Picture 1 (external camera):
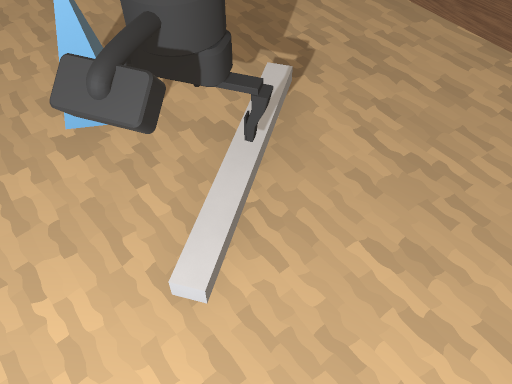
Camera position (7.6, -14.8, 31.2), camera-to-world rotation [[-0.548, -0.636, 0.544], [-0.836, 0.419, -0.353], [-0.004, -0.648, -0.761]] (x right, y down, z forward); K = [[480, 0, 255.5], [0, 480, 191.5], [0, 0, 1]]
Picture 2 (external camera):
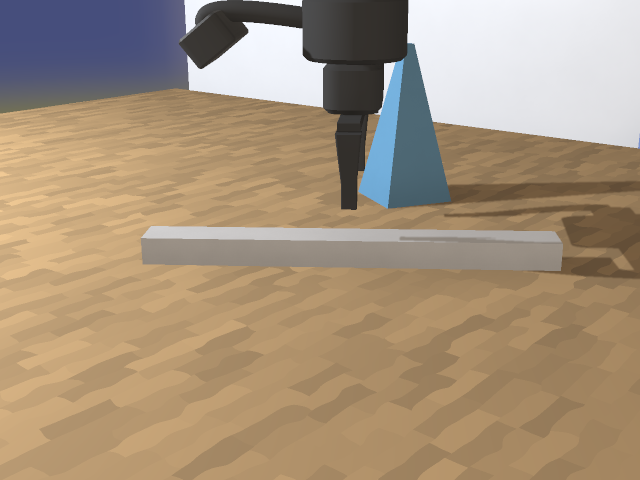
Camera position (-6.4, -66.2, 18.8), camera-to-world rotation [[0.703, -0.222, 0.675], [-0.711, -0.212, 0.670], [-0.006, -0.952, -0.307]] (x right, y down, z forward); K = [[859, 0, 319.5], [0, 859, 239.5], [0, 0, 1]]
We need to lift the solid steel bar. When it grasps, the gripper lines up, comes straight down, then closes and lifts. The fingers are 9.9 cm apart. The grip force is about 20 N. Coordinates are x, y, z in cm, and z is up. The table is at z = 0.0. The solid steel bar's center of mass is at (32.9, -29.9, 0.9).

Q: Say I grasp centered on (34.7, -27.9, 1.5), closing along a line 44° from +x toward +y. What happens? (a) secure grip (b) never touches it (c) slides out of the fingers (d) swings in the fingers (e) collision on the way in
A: a
